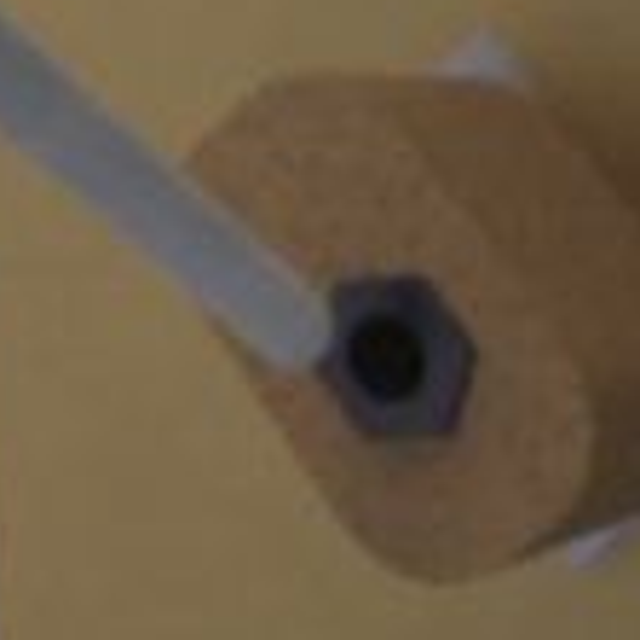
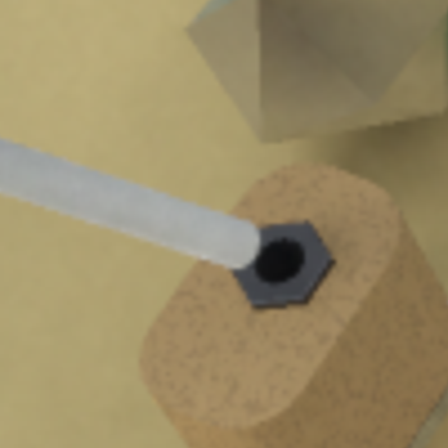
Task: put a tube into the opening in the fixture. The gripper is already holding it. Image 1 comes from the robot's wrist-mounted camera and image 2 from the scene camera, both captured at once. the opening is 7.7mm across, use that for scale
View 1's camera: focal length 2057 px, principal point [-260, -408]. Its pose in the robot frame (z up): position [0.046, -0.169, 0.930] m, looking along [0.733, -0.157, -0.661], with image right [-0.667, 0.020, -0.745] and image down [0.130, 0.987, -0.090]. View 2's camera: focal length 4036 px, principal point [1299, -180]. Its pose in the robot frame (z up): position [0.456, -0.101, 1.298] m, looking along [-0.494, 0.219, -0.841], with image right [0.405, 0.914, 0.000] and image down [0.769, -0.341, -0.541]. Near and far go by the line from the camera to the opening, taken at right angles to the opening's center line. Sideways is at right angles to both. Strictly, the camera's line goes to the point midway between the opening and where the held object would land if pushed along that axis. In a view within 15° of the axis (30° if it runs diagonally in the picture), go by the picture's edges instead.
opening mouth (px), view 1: [385, 358]
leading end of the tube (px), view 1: [295, 329]
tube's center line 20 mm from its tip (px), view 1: [177, 227]
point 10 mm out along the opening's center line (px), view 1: [331, 369]
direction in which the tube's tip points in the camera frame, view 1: [0.62, 0.59, 0.52]
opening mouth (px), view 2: [279, 261]
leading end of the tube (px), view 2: [240, 245]
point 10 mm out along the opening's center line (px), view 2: [258, 227]
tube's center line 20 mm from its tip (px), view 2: [141, 212]
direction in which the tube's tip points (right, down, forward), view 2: [0.49, 0.32, 0.81]
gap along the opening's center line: 0.0113 m
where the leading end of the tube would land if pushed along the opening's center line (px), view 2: [264, 283]
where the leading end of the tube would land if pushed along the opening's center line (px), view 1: [357, 318]
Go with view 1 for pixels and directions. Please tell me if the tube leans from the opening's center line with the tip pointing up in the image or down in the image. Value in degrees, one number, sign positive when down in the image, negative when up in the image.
26
